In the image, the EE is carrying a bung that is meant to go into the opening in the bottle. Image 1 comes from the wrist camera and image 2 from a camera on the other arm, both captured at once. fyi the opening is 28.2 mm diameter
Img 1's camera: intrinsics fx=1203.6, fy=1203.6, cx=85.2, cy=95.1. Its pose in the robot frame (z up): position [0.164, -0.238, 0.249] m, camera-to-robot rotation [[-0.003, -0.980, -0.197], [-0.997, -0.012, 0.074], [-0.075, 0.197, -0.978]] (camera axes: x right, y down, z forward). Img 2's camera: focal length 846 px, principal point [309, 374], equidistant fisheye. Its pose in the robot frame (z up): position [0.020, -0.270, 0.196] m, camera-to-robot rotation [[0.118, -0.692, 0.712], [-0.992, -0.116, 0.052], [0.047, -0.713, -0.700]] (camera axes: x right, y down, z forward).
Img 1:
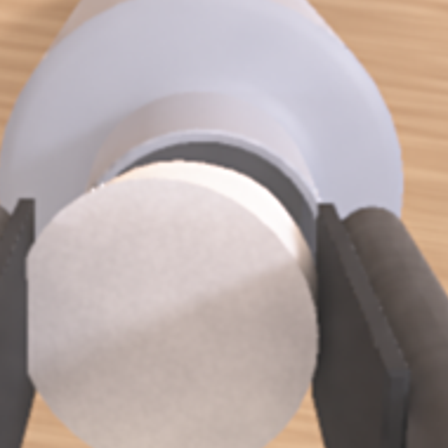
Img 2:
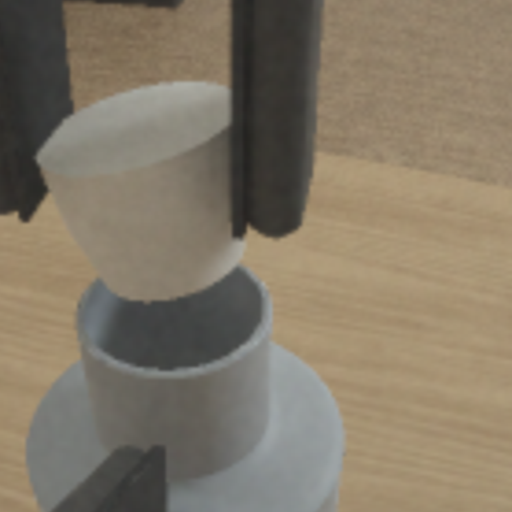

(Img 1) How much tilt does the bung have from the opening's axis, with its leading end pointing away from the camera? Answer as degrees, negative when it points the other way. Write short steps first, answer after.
Leading end at [203, 261]
20 mm back along its center line: [166, 320]
If it were straight, that would be at [208, 331]
The difference has a component of 10.7 px towards the camera
At about 9.84 px/mm, that's 10.7 / 9.84 = 1.1 mm
Its tail end leans asin(1.1 / 20) = 3° that way, so its leading end points away from the camera
=> 3
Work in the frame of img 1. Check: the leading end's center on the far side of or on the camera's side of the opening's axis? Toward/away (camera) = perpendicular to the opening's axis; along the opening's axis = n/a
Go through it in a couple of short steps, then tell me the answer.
Img 1: leading end at [203, 261], opening at [201, 256]
Img 2: leading end at [173, 257], opening at [173, 306]
Let g be the gap along the axis, d the offset away from img 1's camera, and s the offset to the right in img 1
s ≈ 0.2 mm
In img 1 it looks 0.6 mm out along the axis: 0.32 g + 0.95 d = 0.6
In img 2 it looks 7.3 mm out along the axis: 0.77 g - 0.62 d - 0.14 s = 7.3
Solving: g = 7.9 mm, d = -2.0 mm
=> Camera's side
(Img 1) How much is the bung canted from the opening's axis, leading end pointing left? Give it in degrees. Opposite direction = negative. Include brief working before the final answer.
Leading end at [203, 261]
20 mm back along its center line: [166, 320]
If it were straight, that would be at [208, 331]
The difference has a component of 41.1 px left
At about 10.45 px/mm, that's 41.1 / 10.45 = 3.9 mm
Its tail end leans asin(3.9 / 20) = 11° that way, so its leading end points right
=> -11
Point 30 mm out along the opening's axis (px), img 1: [207, 360]
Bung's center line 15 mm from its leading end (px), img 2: [148, 169]
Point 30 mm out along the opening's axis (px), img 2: [161, 133]
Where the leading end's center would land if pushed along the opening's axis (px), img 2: [176, 298]
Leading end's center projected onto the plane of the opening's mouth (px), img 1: [202, 239]
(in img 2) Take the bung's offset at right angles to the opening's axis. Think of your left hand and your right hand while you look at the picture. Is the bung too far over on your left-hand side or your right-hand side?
It's too far over on the right-hand side.
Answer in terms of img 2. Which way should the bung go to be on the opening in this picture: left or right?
left
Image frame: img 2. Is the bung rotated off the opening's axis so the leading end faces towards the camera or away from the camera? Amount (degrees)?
5° towards
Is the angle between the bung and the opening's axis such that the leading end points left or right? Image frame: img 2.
Right
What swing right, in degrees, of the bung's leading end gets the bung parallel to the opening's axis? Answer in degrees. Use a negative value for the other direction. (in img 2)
-10
